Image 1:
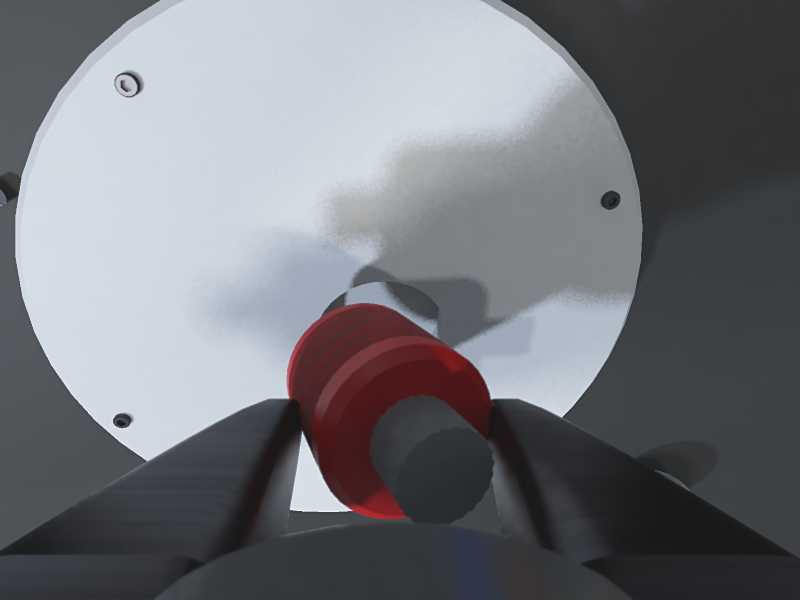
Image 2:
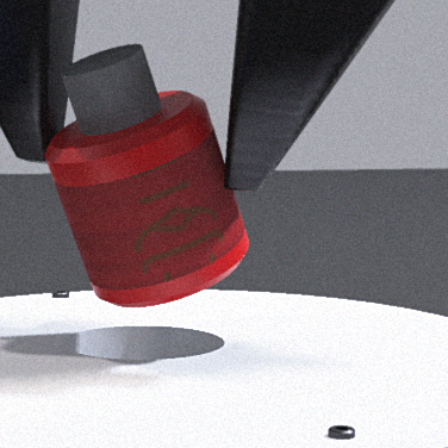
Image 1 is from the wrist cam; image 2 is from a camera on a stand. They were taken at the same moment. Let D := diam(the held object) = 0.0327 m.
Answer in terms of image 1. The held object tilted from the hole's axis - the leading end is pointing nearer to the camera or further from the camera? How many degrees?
further, 15 deg

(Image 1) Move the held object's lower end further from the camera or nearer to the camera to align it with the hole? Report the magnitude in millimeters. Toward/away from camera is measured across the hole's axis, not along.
further, 2.7 mm

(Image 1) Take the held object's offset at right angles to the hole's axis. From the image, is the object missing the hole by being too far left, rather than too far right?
Yes

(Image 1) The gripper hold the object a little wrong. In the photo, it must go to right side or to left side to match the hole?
Right side

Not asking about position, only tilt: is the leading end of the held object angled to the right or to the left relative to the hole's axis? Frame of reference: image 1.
left
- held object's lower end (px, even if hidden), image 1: (357, 370)
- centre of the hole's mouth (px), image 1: (381, 339)
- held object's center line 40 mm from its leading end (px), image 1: (431, 459)
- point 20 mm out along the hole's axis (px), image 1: (389, 391)
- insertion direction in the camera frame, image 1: [-0.11, -0.50, 0.86]
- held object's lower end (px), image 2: (173, 274)
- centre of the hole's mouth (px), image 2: (142, 341)
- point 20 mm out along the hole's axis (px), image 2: (142, 245)
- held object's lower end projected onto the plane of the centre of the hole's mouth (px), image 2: (173, 345)
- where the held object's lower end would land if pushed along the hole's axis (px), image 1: (353, 334)
